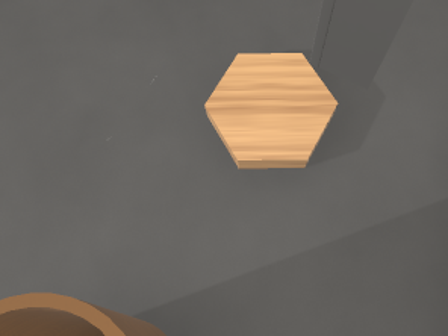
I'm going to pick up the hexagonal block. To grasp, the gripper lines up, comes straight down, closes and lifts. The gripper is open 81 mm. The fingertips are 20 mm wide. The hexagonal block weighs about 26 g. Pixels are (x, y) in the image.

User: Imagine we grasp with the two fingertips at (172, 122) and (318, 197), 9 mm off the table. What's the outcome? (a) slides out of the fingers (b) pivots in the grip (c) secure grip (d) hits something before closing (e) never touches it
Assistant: a
